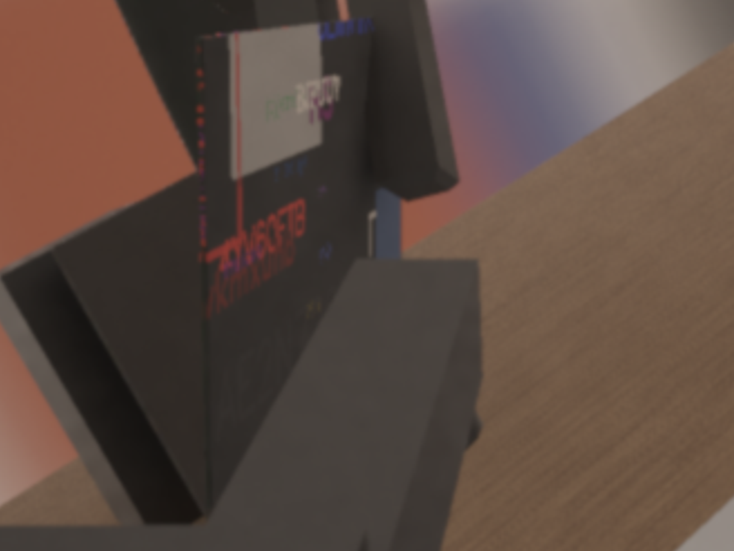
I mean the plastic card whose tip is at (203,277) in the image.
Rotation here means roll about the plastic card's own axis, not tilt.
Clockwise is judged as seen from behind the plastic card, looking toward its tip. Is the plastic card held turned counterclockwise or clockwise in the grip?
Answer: counterclockwise

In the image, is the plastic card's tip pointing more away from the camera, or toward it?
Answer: toward

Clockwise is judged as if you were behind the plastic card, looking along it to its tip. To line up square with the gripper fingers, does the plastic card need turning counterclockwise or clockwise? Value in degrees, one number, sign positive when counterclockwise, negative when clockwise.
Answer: -17
